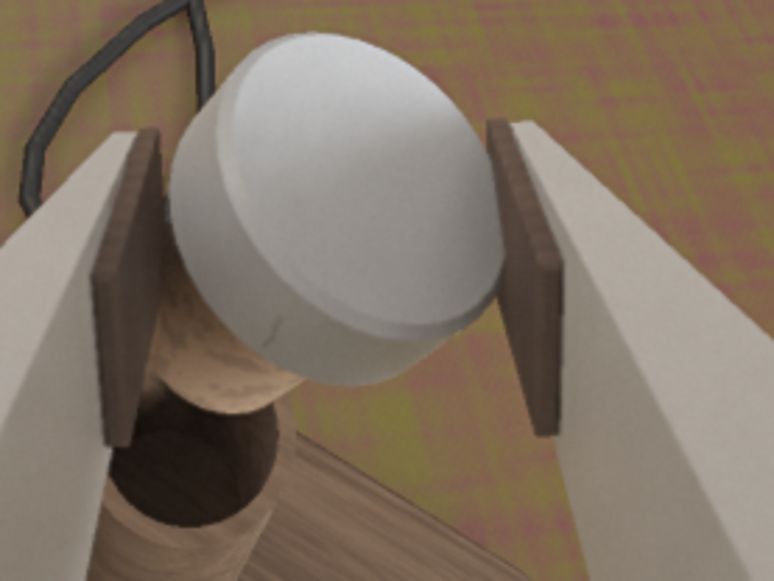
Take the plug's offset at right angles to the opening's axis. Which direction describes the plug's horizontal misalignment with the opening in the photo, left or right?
Left
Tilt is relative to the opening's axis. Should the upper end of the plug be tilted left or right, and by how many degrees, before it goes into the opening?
Left, 17.3 degrees
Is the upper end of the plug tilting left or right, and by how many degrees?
Right, 17.3 degrees
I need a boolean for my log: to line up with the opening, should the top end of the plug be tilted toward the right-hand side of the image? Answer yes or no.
no
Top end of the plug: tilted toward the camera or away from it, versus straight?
Away
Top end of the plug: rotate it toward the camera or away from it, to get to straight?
Toward
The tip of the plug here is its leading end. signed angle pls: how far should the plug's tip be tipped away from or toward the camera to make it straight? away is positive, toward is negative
+5.8°
